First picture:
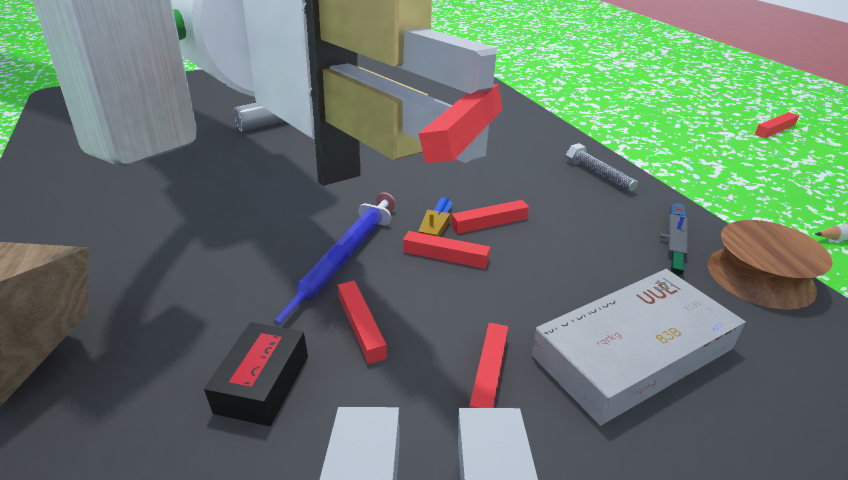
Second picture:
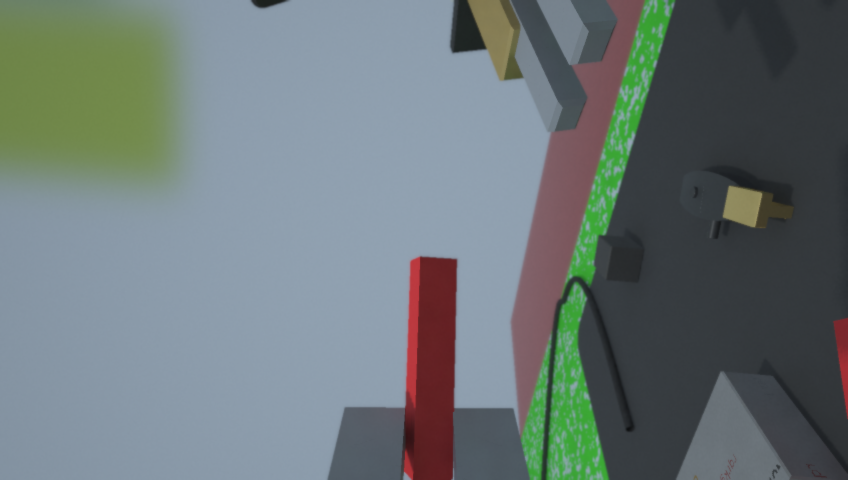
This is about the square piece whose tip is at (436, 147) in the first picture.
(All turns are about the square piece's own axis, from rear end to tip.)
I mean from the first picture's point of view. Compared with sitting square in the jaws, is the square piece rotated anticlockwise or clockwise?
anticlockwise
